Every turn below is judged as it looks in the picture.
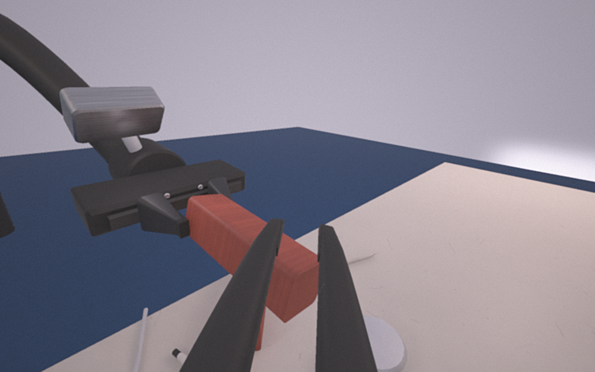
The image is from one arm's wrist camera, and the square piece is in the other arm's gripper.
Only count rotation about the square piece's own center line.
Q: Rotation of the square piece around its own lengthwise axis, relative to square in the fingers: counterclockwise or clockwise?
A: Clockwise
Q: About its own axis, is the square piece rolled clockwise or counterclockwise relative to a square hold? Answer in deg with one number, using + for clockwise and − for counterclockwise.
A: 13
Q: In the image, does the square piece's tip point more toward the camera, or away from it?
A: Toward
